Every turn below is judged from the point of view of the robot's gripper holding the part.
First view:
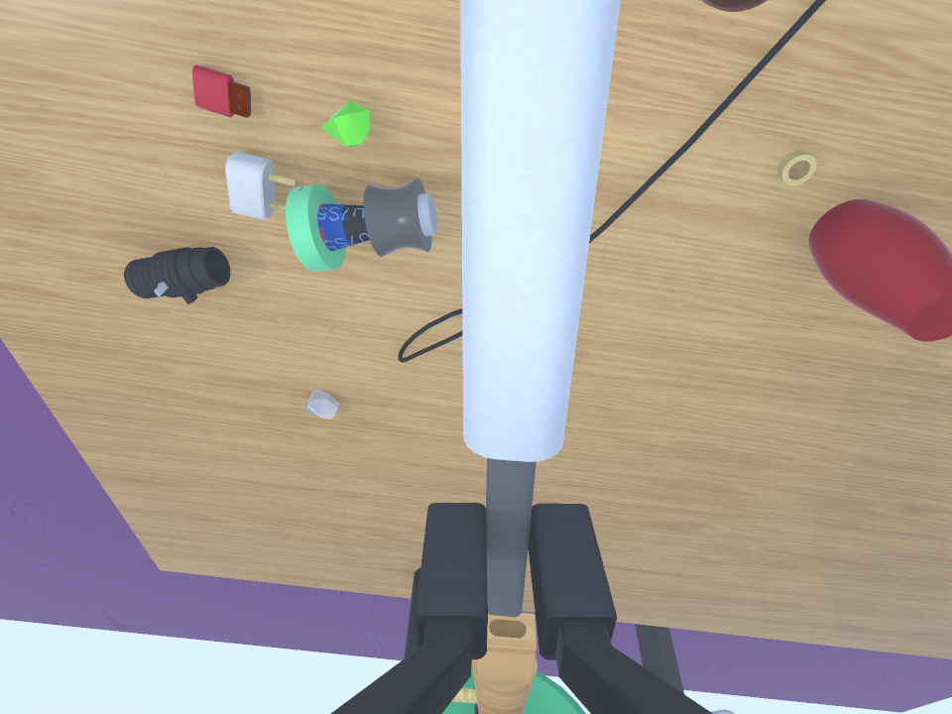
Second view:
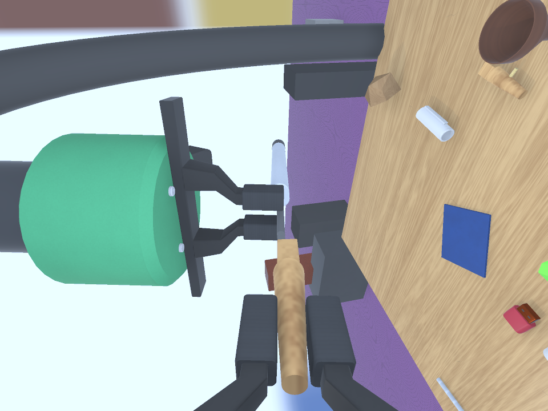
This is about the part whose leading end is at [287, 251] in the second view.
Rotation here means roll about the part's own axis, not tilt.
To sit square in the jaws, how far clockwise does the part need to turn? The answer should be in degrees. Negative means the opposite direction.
4

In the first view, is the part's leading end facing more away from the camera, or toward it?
toward

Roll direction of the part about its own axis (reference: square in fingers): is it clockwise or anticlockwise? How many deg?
anticlockwise, 4°
